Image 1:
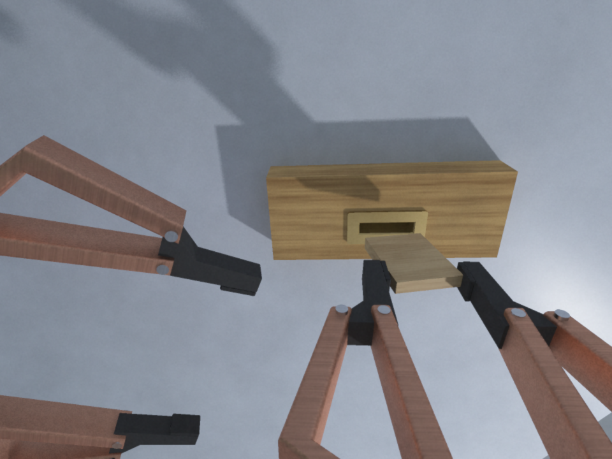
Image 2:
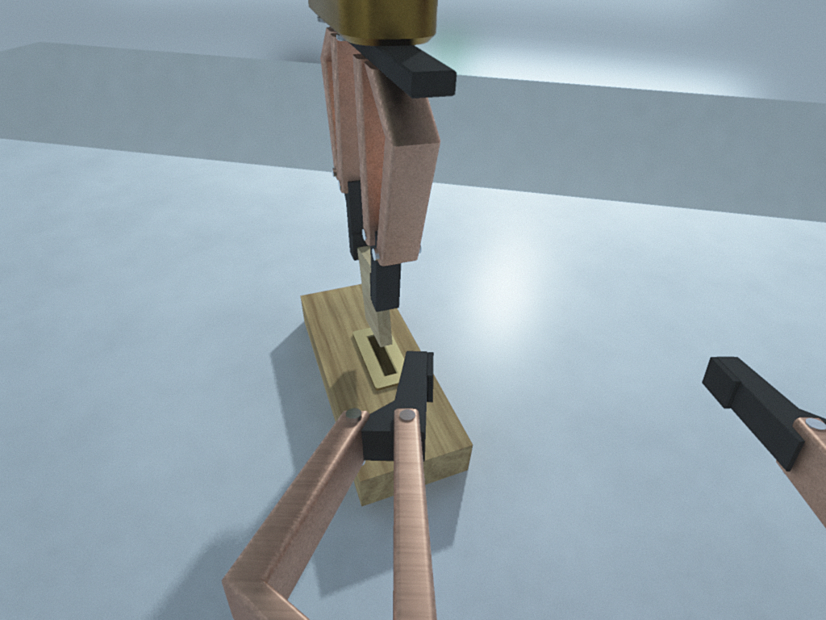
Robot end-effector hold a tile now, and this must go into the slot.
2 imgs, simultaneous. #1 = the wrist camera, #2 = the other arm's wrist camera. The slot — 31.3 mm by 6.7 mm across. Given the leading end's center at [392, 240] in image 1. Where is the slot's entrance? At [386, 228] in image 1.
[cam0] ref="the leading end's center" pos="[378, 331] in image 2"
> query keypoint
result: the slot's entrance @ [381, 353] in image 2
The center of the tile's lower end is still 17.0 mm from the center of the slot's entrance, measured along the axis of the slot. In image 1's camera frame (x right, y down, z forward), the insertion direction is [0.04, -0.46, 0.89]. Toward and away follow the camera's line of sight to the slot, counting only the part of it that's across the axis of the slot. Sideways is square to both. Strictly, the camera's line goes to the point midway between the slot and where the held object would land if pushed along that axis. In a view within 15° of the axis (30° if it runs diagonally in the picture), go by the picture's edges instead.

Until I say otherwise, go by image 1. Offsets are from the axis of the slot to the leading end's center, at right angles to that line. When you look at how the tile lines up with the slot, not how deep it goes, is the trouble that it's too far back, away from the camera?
No
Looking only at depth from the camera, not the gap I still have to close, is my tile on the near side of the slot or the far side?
It's on the near side.
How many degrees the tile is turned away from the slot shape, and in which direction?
2° clockwise
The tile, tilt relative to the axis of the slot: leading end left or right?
Left
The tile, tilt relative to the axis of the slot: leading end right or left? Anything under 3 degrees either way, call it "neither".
Left
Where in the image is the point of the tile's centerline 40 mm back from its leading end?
[428, 282]
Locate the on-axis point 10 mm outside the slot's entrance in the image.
[389, 236]
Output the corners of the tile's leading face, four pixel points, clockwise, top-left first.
[365, 237], [420, 232], [418, 243], [364, 247]
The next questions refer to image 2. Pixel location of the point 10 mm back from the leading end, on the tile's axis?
[376, 314]
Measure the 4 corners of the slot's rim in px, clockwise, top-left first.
[367, 336], [378, 334], [396, 372], [384, 375]
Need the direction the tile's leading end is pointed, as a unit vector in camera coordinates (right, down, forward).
[0.05, 0.87, 0.48]
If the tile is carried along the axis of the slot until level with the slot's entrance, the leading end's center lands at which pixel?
[378, 354]
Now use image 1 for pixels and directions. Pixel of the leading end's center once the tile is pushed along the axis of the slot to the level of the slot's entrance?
[387, 226]
